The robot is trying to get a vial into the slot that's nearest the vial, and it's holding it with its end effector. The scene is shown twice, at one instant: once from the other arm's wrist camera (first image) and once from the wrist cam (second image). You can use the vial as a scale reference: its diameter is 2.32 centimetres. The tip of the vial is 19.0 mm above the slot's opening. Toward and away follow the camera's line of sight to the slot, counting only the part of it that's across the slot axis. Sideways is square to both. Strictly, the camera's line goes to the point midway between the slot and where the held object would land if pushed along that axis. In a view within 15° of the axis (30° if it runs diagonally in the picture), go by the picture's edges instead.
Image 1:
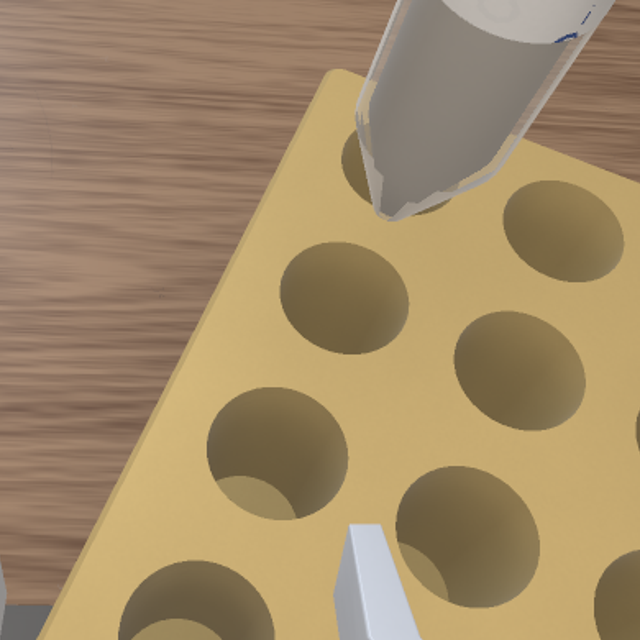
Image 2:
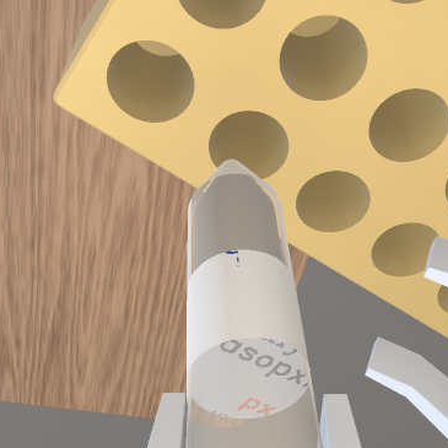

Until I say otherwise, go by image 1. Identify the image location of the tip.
[390, 207]
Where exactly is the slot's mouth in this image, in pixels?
[344, 296]
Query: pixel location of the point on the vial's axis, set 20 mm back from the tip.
[431, 129]
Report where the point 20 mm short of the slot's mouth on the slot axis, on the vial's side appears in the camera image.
[373, 232]
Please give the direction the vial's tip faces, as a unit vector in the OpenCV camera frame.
[-0.10, 0.39, 0.91]
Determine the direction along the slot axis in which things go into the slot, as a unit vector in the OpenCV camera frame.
[-0.08, 0.43, 0.90]
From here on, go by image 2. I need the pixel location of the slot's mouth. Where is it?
[248, 147]
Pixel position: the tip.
[231, 168]
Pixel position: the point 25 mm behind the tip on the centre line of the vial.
[235, 223]
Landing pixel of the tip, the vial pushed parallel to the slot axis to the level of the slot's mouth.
[231, 132]
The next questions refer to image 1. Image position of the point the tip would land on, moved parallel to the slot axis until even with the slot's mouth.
[361, 269]
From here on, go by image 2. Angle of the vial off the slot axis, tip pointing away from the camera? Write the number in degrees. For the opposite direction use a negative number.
1
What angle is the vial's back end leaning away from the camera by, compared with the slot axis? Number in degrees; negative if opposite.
-1
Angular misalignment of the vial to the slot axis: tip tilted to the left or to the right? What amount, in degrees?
Left, 3 degrees
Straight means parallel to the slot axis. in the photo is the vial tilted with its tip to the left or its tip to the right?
left
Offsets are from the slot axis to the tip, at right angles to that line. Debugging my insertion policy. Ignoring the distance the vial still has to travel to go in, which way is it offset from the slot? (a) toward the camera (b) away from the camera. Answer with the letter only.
a
